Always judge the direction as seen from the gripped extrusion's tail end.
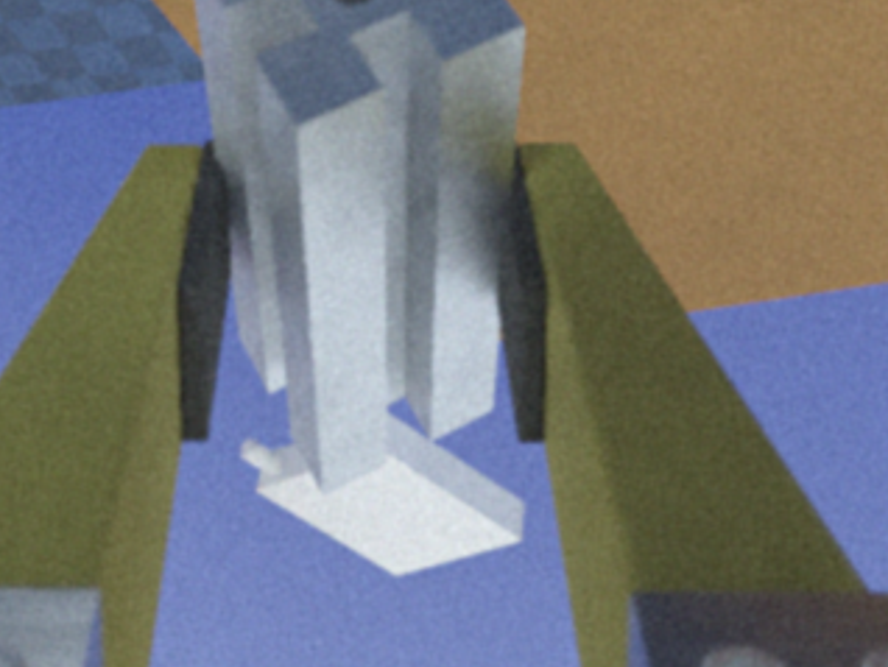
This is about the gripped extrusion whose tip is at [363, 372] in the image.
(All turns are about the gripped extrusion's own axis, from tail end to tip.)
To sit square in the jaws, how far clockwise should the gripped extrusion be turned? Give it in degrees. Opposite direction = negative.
28
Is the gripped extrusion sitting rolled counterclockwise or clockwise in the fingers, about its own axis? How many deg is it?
counterclockwise, 28°
